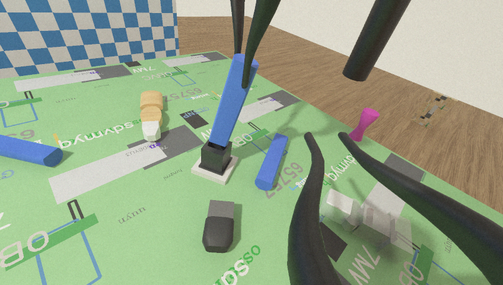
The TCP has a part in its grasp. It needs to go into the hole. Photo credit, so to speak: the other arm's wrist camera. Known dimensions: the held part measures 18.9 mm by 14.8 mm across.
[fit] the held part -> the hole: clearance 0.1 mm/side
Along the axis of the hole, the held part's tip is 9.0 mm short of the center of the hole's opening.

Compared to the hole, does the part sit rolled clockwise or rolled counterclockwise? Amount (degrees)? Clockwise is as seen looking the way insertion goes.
12 degrees counterclockwise
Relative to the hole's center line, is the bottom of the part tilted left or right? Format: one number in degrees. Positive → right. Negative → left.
-10
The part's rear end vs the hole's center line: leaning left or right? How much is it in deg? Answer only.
10 degrees right
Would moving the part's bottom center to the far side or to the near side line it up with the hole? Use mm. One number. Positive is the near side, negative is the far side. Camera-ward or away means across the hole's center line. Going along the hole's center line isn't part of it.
-3
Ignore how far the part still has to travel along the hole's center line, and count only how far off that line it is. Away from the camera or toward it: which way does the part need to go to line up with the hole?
away
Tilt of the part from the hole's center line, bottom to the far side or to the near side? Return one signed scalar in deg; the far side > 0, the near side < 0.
+5
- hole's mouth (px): [217, 145]
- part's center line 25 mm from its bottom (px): [225, 122]
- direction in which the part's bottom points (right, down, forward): [-0.34, 0.65, 0.68]
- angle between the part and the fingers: 12 degrees
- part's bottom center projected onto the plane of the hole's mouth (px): [218, 147]
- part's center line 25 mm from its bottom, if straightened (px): [220, 119]
